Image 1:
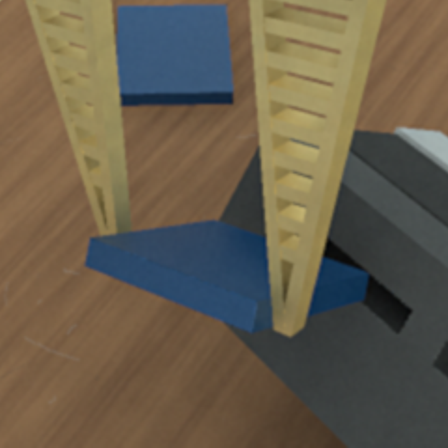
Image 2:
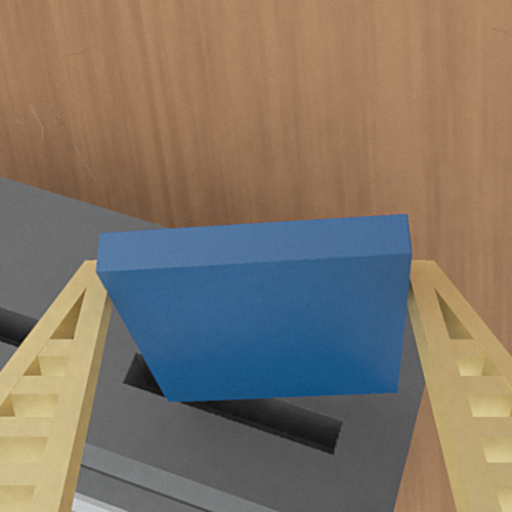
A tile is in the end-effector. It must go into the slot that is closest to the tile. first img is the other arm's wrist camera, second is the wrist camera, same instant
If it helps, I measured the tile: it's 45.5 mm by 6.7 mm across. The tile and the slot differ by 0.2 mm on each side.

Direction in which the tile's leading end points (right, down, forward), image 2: [0.12, 0.53, 0.84]
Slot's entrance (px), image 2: [231, 401]
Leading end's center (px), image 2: [281, 381]
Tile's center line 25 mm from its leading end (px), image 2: [269, 328]
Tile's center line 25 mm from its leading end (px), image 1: [235, 268]
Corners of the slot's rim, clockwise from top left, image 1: [282, 198], [412, 310], [398, 335], [269, 221]
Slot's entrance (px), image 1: [337, 263]
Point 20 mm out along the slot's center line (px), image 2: [230, 367]
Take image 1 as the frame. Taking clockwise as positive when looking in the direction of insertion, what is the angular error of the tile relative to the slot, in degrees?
-19°
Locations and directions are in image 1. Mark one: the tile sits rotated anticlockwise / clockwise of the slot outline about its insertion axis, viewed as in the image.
anticlockwise
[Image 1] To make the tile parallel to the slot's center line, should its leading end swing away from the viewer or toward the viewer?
Toward
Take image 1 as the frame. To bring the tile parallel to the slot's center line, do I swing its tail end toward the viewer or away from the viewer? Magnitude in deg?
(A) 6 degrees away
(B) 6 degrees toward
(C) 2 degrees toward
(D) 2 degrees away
A
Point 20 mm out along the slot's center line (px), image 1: [292, 266]
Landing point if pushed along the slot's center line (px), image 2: [279, 394]
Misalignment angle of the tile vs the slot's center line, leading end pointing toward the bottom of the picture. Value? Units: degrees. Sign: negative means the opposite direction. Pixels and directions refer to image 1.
-5
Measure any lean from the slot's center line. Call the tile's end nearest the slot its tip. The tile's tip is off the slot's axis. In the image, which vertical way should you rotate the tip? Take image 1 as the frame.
Down
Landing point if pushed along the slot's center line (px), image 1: [304, 257]
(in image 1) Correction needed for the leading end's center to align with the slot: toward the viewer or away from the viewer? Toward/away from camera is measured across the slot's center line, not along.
Toward
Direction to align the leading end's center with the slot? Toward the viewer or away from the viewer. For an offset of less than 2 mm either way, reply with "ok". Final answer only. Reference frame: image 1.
Toward
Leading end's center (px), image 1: [286, 258]
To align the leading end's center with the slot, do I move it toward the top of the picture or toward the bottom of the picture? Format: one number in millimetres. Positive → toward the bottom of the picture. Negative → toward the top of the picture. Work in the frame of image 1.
2.0
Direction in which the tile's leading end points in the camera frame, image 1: [0.58, 0.10, 0.81]
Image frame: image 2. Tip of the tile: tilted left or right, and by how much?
Right by 7°
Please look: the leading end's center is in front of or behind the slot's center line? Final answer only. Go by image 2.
Behind
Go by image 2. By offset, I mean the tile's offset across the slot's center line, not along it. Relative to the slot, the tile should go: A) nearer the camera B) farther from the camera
A
